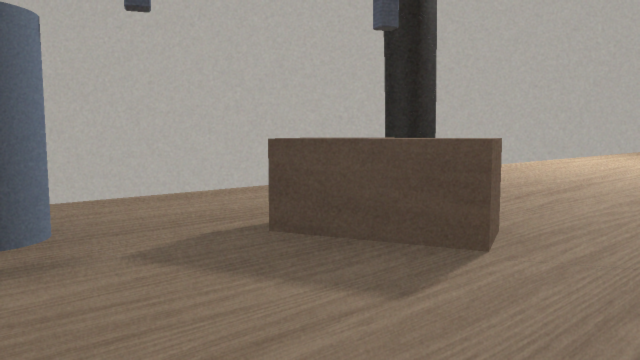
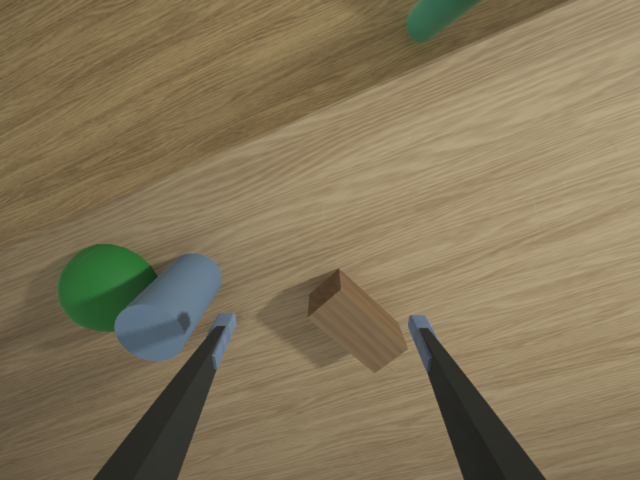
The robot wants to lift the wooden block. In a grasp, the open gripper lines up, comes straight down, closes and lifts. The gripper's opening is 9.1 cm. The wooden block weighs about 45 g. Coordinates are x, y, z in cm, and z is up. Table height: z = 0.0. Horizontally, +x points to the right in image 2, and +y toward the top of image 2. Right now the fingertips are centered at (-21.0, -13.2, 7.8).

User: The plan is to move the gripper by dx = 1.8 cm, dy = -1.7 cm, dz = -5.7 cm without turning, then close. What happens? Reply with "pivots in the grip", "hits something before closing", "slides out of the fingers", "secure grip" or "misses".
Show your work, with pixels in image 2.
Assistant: Open fingertips: (284, 290) and (410, 292)
Their height above the table: 2.1 cm
Way in: clear.
The fingers overlap it by 1.1 cm from their tips.
They meet a corner or a slope.
That's too steep for friction to hold.
Answer: slides out of the fingers

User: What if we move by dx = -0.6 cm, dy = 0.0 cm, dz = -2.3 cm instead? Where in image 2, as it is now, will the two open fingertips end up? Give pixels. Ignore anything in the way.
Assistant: (237, 295) and (388, 297)

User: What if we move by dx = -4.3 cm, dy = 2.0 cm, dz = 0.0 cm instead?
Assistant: (147, 285) and (326, 287)

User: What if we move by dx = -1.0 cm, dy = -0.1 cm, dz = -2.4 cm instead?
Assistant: (230, 296) and (380, 297)

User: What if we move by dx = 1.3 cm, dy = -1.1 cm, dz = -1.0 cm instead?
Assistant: (264, 324) and (423, 326)

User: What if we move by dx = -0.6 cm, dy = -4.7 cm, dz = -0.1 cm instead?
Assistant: (234, 385) and (389, 387)

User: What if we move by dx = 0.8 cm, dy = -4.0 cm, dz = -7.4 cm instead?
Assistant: (275, 304) and (389, 305)

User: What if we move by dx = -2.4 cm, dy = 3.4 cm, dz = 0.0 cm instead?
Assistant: (180, 261) and (365, 262)

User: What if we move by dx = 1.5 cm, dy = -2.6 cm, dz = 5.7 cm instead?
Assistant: (242, 463) and (477, 466)
